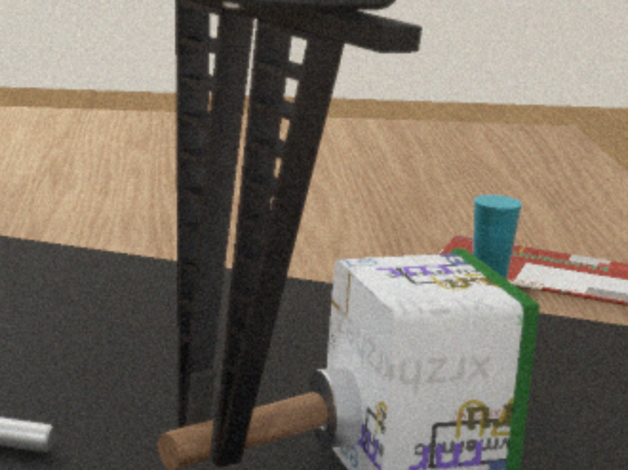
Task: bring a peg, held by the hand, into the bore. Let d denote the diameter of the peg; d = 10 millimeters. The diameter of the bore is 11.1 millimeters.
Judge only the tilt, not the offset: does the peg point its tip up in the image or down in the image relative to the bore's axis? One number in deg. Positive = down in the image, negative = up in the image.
-9
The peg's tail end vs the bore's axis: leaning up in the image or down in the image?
down
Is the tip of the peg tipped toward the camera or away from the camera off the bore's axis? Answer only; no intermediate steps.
away
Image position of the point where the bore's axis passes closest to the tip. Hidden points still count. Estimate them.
(315, 409)
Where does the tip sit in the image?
(316, 409)
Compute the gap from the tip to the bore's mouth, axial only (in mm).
2.0
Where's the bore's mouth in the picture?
(321, 408)
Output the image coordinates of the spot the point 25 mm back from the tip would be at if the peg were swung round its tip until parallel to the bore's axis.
(231, 416)
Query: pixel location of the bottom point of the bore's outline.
(323, 428)
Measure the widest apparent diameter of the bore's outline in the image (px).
39
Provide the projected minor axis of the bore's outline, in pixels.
13
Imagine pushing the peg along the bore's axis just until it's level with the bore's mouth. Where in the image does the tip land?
(322, 409)
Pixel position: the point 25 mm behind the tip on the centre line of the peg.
(247, 429)
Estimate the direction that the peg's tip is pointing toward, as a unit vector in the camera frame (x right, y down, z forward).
[0.84, -0.13, 0.53]
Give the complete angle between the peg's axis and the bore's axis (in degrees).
21
